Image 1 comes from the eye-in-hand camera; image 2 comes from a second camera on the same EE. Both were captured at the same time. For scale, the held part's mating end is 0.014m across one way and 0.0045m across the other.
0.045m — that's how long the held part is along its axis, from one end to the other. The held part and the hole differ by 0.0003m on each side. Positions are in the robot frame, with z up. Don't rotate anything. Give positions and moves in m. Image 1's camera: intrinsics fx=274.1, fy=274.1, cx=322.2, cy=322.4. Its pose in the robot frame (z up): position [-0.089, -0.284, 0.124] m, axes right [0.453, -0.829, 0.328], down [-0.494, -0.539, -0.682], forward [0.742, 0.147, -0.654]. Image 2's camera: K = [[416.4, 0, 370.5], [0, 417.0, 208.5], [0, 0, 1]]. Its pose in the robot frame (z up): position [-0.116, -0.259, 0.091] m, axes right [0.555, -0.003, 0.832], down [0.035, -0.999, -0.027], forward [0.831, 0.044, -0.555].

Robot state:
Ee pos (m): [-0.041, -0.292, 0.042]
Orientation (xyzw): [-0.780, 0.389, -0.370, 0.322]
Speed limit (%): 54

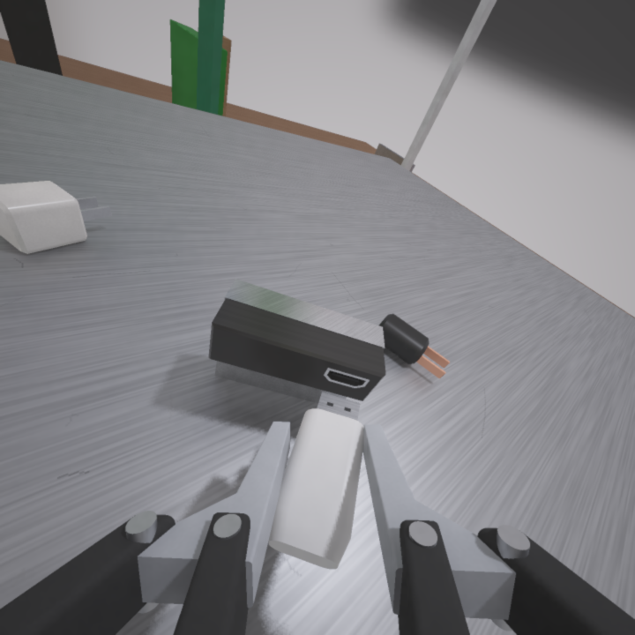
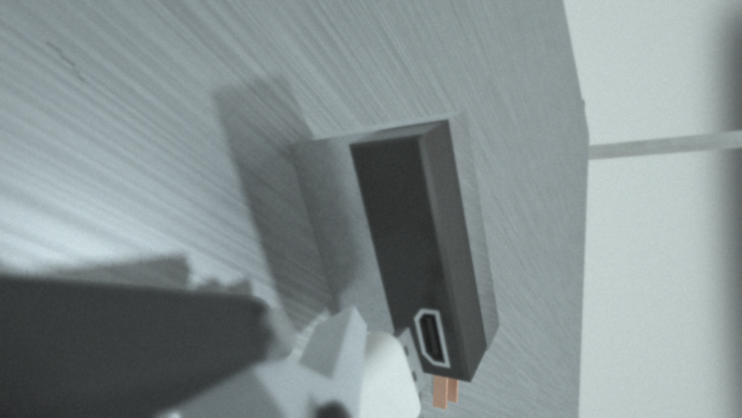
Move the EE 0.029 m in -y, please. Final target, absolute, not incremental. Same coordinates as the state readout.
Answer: [-0.041, -0.321, 0.042]
